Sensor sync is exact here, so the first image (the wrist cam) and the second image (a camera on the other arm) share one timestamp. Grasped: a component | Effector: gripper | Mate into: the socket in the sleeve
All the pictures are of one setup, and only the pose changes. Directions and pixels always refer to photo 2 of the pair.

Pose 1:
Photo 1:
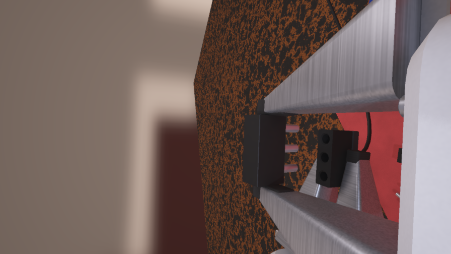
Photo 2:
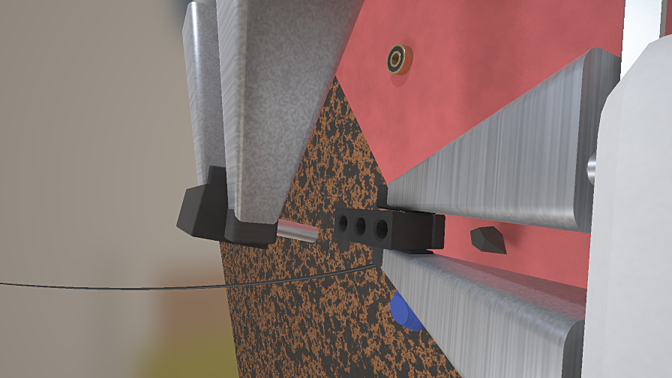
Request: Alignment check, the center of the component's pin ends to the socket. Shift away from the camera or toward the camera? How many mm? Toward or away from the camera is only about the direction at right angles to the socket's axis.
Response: Toward, 6 mm
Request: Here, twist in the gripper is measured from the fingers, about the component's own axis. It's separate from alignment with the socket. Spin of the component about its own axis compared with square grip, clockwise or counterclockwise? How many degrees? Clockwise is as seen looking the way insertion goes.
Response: 0°
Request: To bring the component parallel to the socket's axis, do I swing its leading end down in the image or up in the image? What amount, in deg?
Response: Up, 10°
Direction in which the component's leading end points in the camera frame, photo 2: [0.84, 0.25, 0.48]
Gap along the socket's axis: 21 mm

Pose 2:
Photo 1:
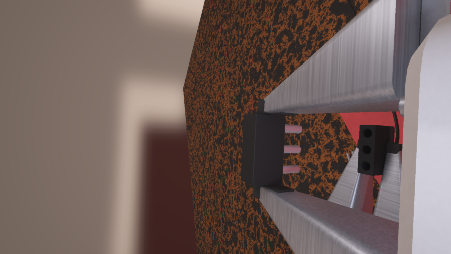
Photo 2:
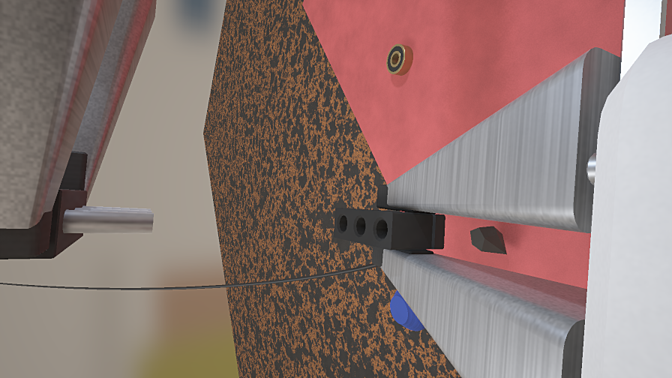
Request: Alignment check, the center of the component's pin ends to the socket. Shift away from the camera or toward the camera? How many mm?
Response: 0 mm
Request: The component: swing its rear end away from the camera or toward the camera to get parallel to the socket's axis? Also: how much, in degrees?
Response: 0°
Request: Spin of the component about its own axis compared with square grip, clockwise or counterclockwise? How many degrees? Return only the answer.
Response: 0°
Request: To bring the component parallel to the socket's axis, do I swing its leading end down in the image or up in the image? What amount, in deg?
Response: 0°
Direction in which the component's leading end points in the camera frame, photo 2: [0.87, 0.08, 0.49]
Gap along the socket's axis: 65 mm

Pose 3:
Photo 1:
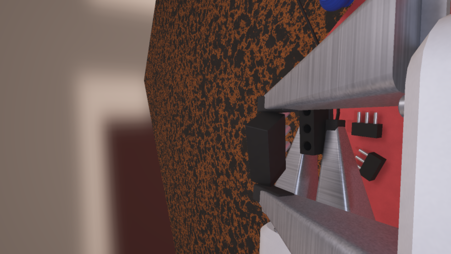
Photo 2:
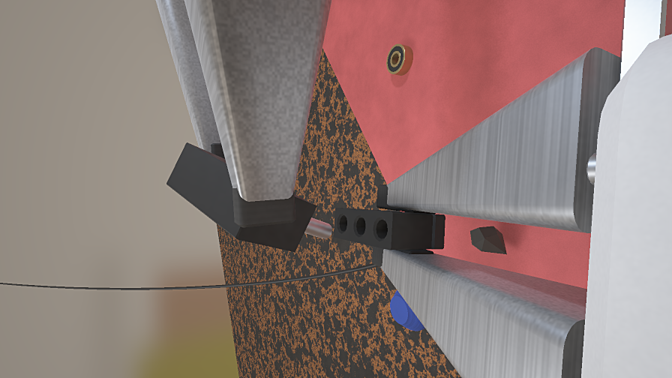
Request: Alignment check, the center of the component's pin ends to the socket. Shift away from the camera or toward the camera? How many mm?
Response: Toward, 2 mm
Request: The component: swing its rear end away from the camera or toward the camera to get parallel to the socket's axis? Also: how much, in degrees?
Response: Away, 25°
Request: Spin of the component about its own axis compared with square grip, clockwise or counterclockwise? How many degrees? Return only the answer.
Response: Clockwise, 11°
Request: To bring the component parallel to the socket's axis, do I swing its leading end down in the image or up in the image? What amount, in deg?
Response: Up, 11°
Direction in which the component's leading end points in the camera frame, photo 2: [0.56, 0.29, 0.78]
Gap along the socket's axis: 22 mm

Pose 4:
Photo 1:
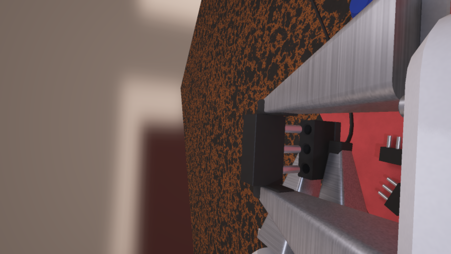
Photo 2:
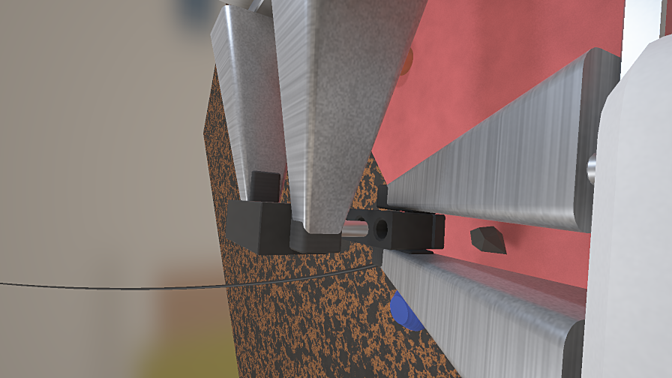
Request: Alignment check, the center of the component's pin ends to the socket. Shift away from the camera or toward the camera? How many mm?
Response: 0 mm
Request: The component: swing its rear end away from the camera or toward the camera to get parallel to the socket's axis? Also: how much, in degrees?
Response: 0°
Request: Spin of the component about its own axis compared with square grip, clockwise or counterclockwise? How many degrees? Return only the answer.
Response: 0°
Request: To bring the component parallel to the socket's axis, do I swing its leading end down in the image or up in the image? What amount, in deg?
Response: 0°
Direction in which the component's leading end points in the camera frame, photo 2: [0.87, 0.08, 0.49]
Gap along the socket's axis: 6 mm
